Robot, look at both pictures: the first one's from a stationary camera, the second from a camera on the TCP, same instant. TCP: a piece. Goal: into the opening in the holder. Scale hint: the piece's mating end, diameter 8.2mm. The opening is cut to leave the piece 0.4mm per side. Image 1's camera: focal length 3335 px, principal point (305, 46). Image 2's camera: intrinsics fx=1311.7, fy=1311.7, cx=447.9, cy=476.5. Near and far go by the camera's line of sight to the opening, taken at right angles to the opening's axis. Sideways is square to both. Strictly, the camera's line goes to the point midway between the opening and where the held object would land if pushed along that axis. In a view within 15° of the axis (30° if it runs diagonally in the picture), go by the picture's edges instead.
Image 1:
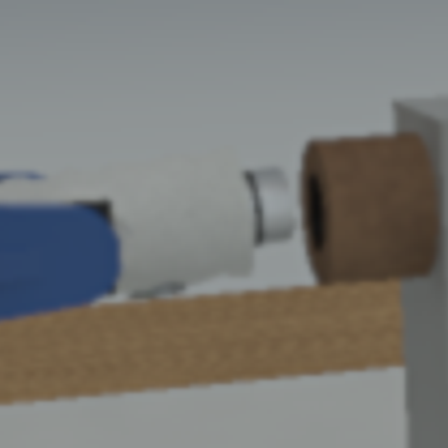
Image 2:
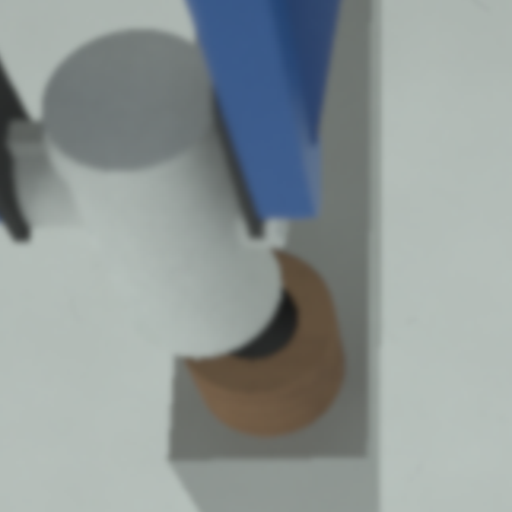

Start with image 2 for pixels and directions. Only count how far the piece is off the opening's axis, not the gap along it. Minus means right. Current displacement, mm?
3.6 mm
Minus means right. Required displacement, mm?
-3.6 mm
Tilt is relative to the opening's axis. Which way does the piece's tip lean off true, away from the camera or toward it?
Toward
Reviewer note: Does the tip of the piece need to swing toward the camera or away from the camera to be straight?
The tip needs to swing 4.5° away from the camera.
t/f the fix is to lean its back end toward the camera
true
